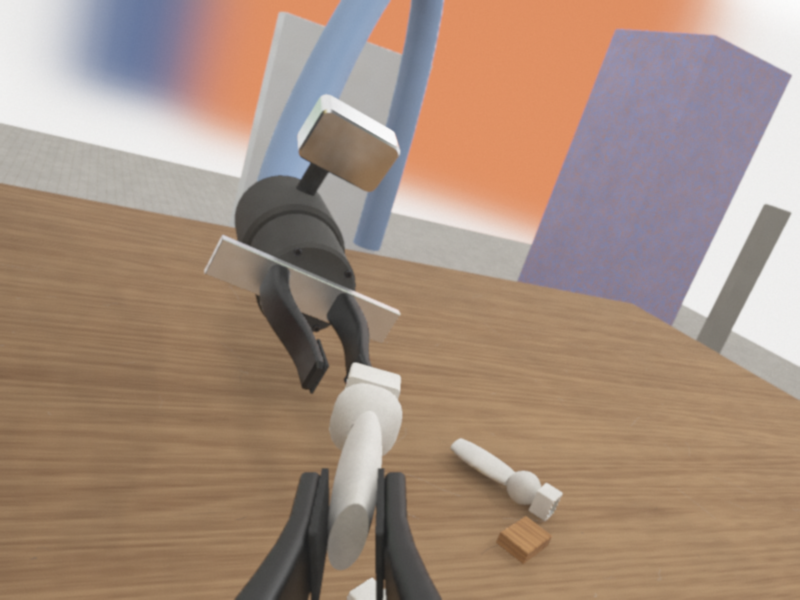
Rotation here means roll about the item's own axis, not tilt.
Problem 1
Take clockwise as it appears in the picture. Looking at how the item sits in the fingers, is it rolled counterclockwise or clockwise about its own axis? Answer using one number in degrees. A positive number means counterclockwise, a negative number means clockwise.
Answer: -16

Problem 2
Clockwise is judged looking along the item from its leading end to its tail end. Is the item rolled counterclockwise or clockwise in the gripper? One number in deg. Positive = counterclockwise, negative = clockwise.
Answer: 16

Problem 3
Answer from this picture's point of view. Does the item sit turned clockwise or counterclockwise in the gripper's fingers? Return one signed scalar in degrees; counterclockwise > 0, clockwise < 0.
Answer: -16

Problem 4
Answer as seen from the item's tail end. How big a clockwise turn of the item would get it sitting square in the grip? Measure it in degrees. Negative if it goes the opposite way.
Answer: -16
